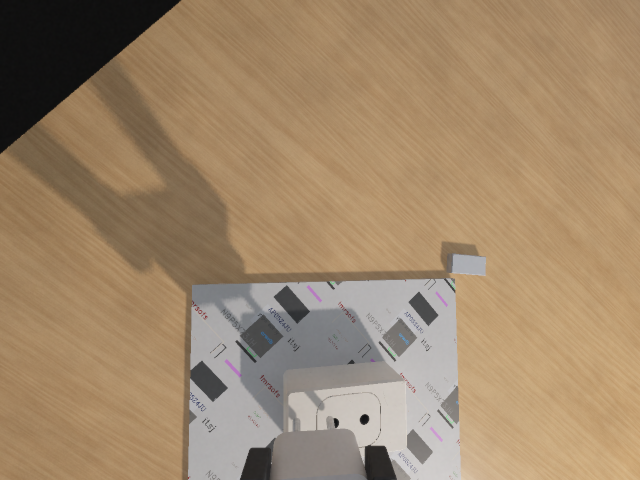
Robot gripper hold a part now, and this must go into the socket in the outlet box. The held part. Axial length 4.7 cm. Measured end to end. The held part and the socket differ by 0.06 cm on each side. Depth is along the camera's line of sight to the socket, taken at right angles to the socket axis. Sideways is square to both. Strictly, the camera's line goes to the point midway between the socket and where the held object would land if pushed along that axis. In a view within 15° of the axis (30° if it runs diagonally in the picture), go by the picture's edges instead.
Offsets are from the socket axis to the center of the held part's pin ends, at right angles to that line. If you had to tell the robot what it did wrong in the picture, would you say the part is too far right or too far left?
I'd say it's too far left.
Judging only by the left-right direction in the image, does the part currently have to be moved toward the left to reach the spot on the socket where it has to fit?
No
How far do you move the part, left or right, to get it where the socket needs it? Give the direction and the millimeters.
19.2 mm right
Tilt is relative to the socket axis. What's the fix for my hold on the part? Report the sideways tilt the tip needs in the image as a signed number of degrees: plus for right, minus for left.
-7°
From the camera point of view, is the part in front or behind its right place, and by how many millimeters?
In front, 12.6 mm
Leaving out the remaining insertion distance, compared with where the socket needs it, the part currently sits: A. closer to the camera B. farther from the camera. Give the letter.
A
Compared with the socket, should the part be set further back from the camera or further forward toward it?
Further back
